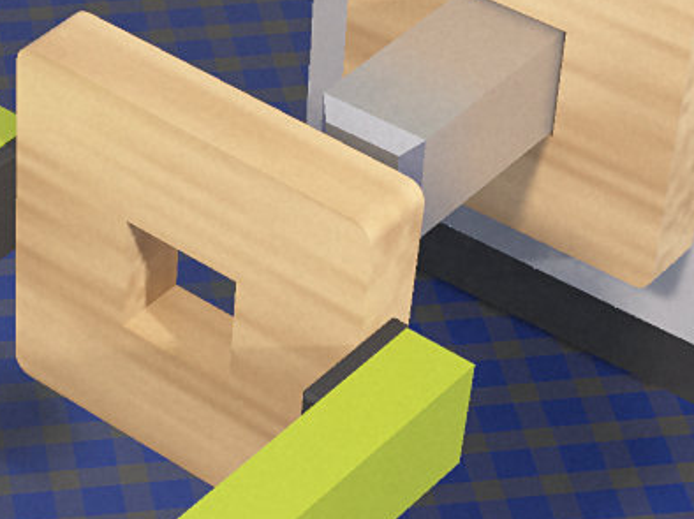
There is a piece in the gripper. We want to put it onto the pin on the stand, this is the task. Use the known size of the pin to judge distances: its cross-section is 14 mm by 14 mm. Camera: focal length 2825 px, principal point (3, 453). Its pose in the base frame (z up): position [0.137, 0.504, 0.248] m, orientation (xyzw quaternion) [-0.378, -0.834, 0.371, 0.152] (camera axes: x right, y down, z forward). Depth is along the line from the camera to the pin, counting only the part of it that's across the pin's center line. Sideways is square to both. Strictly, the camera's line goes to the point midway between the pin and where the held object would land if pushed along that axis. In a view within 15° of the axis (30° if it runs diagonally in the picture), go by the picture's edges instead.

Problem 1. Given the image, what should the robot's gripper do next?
Roll the piece 2° anticlockwise, as seen from its rear end. Shift the piece 1 mm toward the bottom of the picture. Then guide it straight on.

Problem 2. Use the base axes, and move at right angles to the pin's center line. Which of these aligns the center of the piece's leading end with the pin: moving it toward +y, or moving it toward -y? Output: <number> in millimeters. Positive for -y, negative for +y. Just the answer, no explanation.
-1

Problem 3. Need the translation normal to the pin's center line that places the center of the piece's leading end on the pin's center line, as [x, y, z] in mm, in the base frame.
[0.0, 1.0, -0.2]

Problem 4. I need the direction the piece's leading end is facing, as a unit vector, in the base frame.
[-1.00, 0.00, 0.00]

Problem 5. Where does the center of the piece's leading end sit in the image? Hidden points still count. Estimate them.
(232, 262)

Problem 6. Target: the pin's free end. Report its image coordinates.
(359, 175)

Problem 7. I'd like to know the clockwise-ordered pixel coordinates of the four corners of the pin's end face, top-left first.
(326, 121), (398, 156), (392, 227), (321, 193)

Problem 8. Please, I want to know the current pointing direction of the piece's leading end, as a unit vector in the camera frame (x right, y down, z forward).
[0.67, -0.52, 0.53]

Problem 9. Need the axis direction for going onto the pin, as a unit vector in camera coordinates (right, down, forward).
[0.67, -0.52, 0.53]

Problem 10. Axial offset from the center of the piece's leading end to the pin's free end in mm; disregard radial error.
22 mm

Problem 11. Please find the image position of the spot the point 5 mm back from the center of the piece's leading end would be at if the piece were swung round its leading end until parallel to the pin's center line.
(203, 285)

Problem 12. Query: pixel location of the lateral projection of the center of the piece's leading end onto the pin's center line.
(239, 267)

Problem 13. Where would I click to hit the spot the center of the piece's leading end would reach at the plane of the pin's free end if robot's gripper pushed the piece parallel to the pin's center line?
(352, 170)
